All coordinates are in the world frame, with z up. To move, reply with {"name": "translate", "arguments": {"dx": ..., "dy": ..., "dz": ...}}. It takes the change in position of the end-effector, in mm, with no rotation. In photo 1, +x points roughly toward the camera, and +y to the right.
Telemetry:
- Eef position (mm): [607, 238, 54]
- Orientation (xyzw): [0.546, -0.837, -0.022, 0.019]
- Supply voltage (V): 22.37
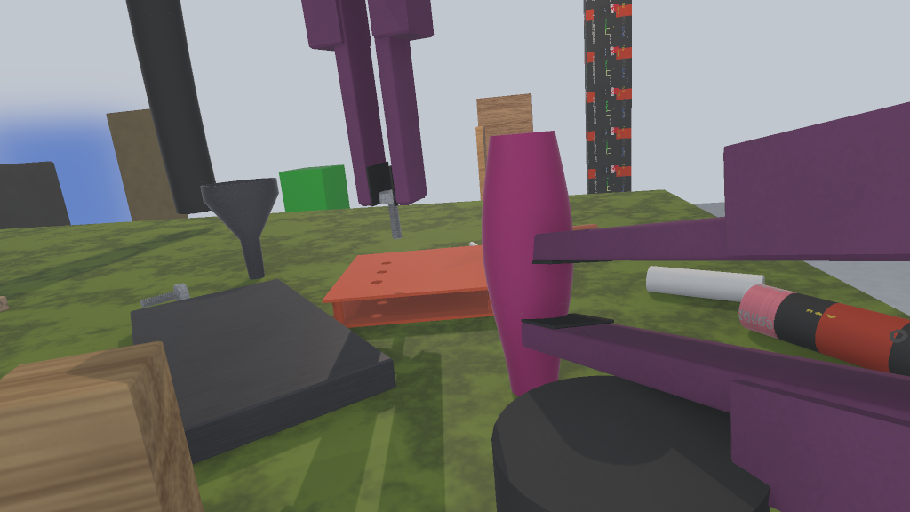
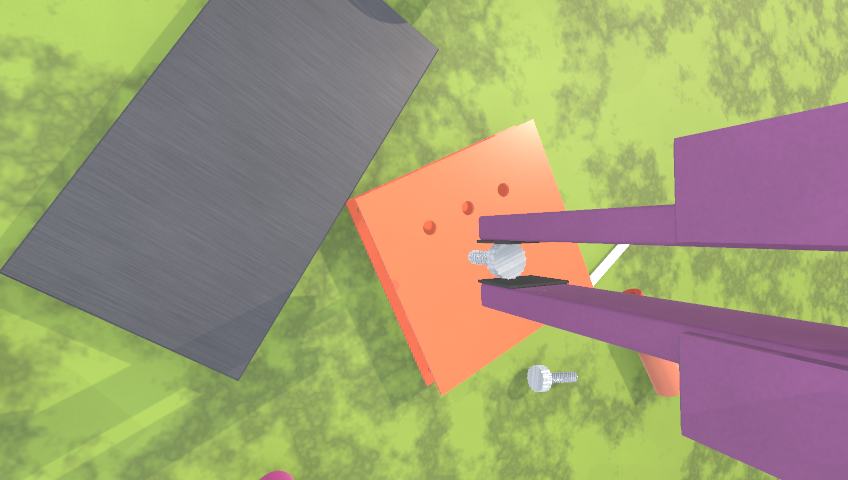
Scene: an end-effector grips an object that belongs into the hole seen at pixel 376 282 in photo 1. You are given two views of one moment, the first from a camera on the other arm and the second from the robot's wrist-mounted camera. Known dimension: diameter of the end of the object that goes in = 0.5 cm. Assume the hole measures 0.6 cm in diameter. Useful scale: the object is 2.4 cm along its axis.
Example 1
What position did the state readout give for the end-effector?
[607, 238, 54]
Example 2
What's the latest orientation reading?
[0.546, -0.837, -0.022, 0.019]
